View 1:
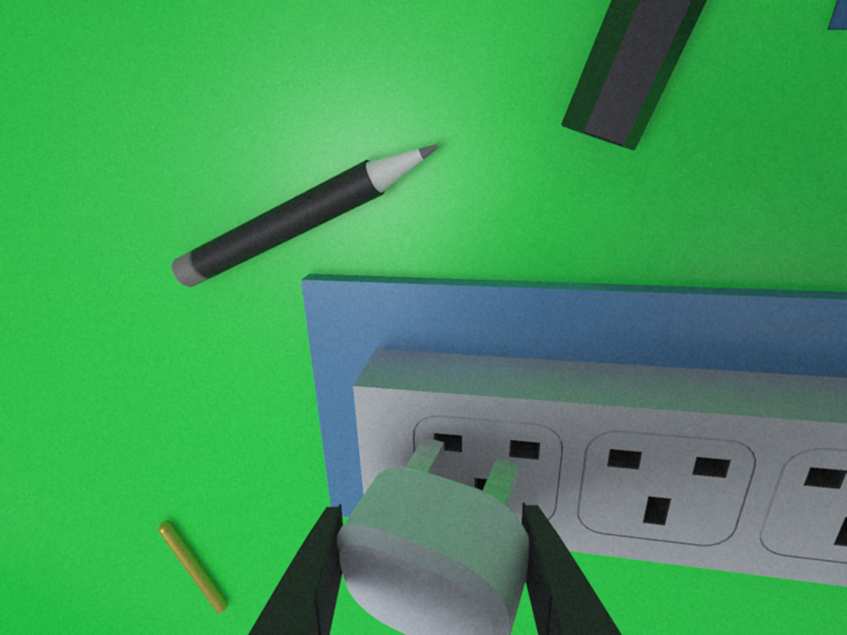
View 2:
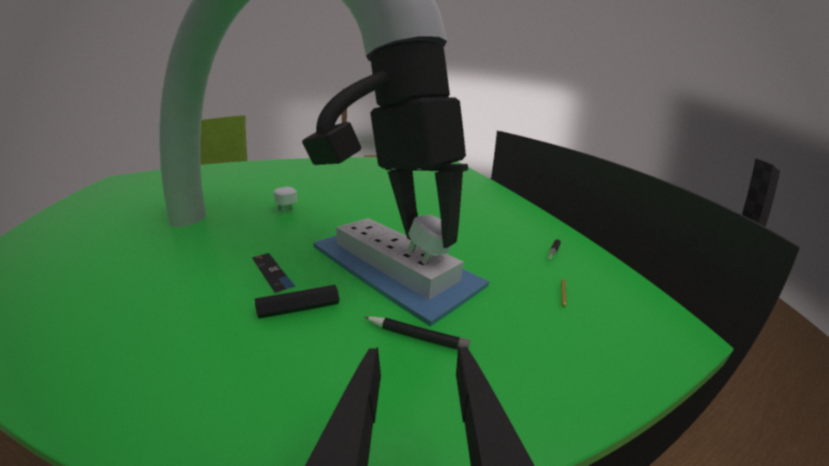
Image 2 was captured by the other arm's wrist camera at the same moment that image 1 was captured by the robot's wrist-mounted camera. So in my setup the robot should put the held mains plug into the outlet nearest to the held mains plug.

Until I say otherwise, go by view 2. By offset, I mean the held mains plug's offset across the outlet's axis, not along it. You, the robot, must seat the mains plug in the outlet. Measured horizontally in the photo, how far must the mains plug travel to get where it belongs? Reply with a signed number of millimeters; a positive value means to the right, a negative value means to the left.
-3.0 mm
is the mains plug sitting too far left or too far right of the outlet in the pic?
too far right
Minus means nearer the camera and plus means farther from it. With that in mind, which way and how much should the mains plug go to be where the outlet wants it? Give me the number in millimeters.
+2.5 mm
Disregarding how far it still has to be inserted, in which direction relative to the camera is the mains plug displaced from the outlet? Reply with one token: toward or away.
toward
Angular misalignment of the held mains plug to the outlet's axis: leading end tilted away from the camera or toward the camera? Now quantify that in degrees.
away, 4°
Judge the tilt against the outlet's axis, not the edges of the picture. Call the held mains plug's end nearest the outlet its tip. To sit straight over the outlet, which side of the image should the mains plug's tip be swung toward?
Right
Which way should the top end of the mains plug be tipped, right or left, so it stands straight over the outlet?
It should be tipped left.
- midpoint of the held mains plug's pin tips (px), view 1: (470, 477)
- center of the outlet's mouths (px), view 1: (484, 472)
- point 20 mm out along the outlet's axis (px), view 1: (480, 525)
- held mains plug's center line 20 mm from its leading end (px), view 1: (444, 534)
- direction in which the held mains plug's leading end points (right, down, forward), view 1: [0.42, -0.48, 0.77]
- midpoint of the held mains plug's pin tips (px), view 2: (423, 255)
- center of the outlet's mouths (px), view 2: (420, 256)
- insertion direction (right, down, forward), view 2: [-0.06, 0.92, 0.39]
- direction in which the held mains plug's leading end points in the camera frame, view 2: [-0.33, 0.83, 0.44]
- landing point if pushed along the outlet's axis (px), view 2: (422, 257)
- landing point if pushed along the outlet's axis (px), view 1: (471, 471)
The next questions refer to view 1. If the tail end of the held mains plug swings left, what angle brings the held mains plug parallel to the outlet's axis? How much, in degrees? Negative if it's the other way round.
-14
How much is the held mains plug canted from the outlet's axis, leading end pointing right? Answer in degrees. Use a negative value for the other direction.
+14
